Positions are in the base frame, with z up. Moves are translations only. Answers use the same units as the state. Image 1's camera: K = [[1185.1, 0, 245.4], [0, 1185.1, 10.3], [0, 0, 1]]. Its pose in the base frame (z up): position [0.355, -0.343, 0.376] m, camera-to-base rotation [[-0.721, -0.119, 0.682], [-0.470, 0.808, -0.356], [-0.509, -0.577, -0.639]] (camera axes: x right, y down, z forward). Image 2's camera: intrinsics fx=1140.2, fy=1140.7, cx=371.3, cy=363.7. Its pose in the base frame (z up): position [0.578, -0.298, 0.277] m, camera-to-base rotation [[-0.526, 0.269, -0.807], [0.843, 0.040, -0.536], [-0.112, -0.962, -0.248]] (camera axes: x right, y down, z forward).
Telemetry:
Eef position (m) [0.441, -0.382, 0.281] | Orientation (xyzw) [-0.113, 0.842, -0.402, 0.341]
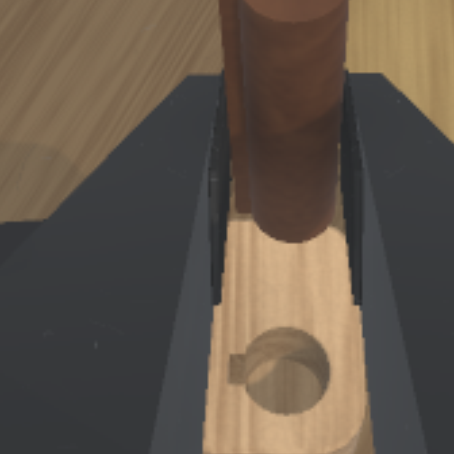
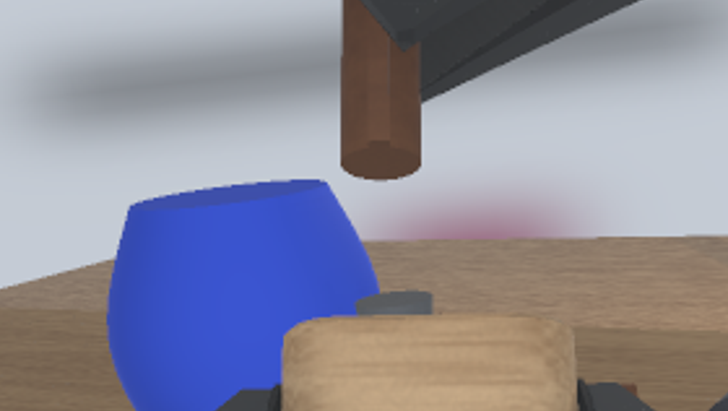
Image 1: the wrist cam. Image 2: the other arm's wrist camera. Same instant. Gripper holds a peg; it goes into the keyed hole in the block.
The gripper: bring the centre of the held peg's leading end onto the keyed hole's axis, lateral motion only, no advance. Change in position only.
[-0.006, 0.010, -0.001]
